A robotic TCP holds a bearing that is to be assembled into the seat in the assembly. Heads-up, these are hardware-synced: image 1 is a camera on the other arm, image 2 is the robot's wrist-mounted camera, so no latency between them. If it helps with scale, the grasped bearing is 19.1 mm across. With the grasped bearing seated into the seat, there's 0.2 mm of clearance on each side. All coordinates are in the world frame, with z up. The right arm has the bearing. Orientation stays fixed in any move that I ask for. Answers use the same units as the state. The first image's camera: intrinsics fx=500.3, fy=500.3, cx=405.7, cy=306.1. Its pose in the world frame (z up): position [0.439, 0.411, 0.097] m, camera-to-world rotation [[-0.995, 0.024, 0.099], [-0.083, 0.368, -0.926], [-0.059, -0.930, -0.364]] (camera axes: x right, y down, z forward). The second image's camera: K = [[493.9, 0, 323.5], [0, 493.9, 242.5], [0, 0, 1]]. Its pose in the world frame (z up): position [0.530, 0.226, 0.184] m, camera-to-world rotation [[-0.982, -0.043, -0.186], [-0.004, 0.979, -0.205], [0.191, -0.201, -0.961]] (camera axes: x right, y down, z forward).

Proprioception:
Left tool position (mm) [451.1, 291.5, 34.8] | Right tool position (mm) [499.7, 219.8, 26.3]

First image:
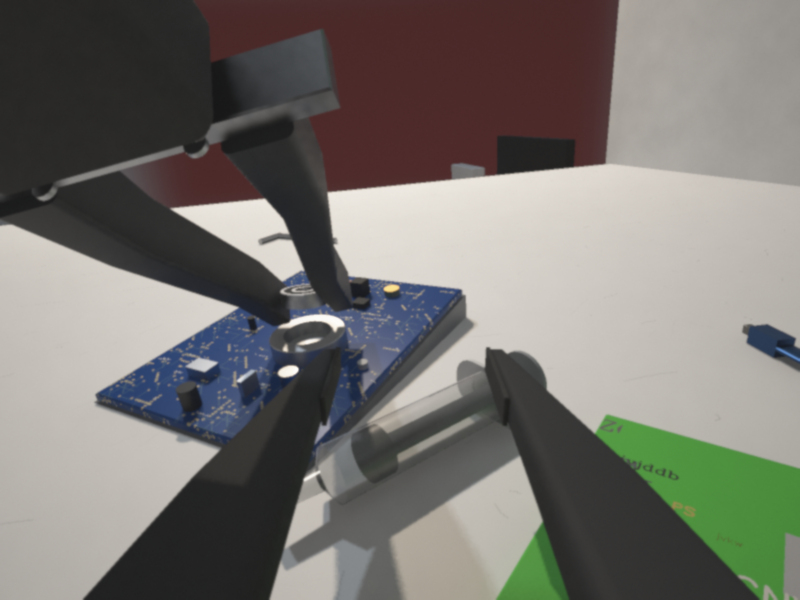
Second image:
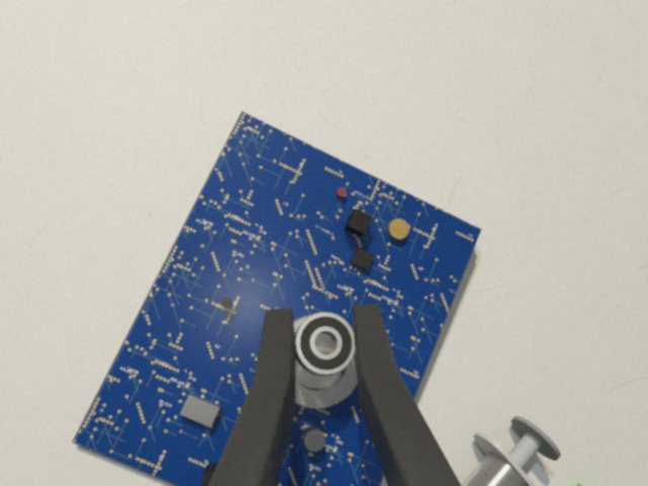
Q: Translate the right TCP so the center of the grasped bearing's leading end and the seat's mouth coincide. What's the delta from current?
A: [-0.8, 5.3, -10.4]
